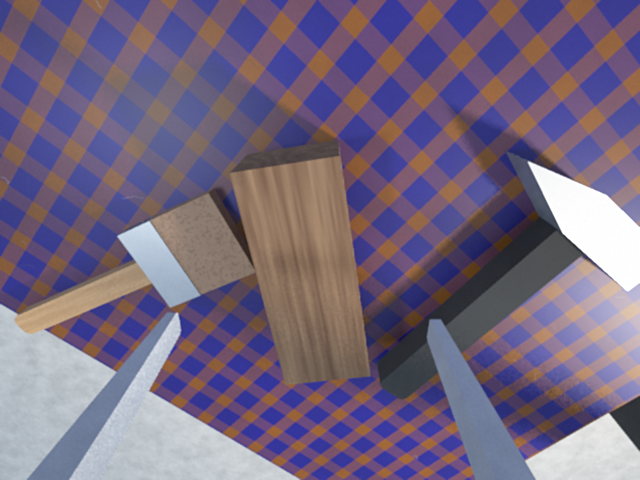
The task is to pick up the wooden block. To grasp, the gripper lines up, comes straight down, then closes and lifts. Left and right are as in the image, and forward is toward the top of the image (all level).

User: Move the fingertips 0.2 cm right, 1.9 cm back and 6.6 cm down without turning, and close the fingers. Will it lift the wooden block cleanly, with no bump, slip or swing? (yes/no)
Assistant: yes

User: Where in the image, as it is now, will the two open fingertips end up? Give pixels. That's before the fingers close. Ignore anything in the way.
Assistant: (225, 282) and (402, 286)

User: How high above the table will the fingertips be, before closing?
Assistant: 3.9 cm

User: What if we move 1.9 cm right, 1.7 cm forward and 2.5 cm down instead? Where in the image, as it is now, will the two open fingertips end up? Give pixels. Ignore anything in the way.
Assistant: (231, 260) and (460, 265)
